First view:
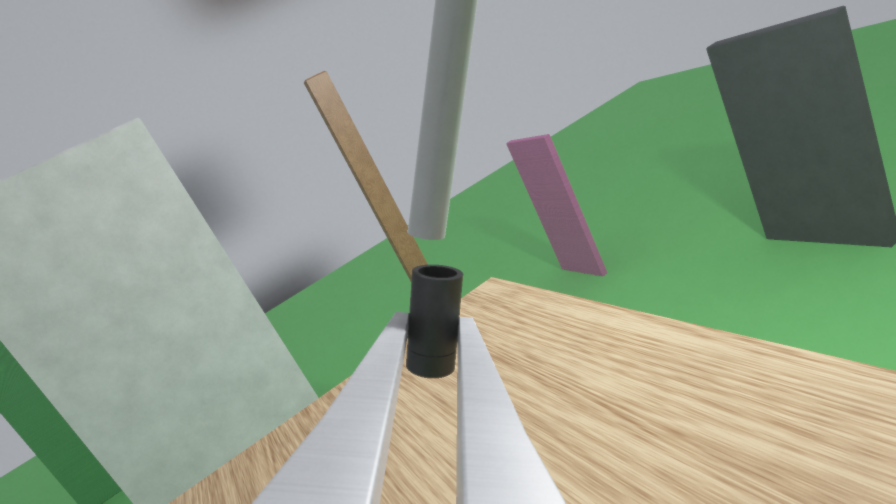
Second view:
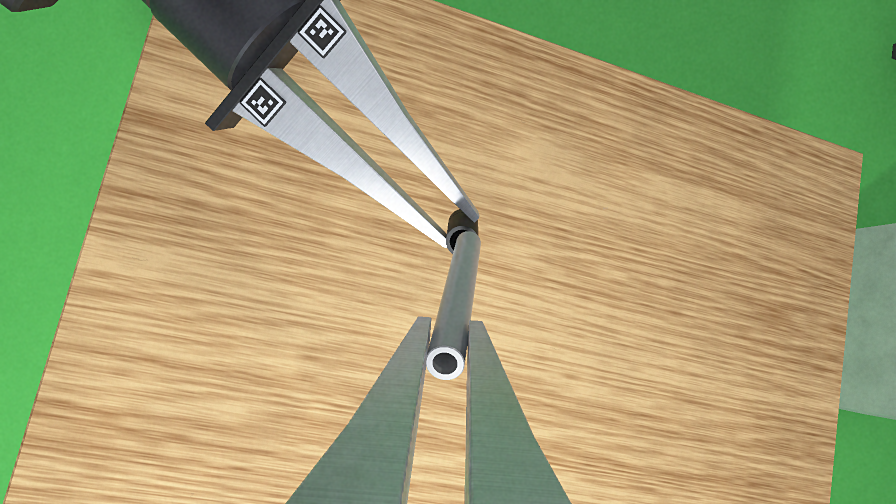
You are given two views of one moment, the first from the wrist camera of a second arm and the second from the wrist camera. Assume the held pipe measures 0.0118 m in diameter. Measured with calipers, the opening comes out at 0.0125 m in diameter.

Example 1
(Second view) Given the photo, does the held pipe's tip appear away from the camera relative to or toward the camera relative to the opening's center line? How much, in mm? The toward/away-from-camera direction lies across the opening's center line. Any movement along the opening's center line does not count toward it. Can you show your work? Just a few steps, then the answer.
The second view: tip at x=468, y=243, opening at x=462, y=241
The first view: tip at x=426, y=234, opening at x=437, y=271
Let g be the gap along the axis, d the offset away from the second view's camera, and s the offset to the right in the second view
s ≈ 3.1 mm
In the second view it looks 0.6 mm out along the axis: 0.31 g + 0.95 d - 0.02 s = 0.6
In the first view it looks 11.4 mm out along the axis: 0.96 g + 0.2 d + 0.22 s = 11.4
Solving: g = 11.8 mm, d = -3.2 mm
So: Toward, 3.2 mm
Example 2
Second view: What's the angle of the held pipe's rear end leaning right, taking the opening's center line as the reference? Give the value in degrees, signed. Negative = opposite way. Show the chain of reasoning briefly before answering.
Tip at x=468, y=243
50 mm back along its center line: x=460, y=285
If it were straight, that would be at x=467, y=283
The difference has a component of 7.5 px left
At about 2.56 px/mm, that's 7.5 / 2.56 = 2.9 mm
Its rear end leans asin(2.9 / 50) = 3° that way, so its tip points right
So: -3
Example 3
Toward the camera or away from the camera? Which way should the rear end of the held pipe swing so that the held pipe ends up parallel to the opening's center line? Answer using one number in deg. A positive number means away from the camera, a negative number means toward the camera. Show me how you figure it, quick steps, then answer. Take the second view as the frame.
If it were straight, the held pipe would be seen about 18° from end-on
It's seen about 20° from end-on
Its rear end leans 20 - 18 = 2° away from the camera, so its tip points toward the camera
So: -2
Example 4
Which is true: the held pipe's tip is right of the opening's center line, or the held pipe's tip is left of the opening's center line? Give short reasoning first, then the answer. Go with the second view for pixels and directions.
Tip at x=468, y=243, opening at x=462, y=241
Gap along the axis ≈ 11.9 mm
Pushed straight in, it lands at x=468, y=235
Its miss has a component of 6.3 px right
Scale that way ≈ 2.03 px/mm
Offset = 6.3 / 2.03 = 3.1 mm
So: Right
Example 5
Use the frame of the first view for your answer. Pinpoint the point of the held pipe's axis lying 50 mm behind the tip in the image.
x=447, y=67
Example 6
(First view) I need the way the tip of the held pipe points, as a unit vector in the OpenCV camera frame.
[-0.13, 0.95, 0.29]
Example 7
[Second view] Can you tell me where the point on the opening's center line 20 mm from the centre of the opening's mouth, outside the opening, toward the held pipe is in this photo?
x=461, y=255
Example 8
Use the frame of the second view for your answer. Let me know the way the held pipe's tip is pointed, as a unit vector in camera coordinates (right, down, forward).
[0.10, -0.34, 0.93]
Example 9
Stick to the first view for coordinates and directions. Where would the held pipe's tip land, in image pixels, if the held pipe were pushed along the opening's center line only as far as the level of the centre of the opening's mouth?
x=423, y=270
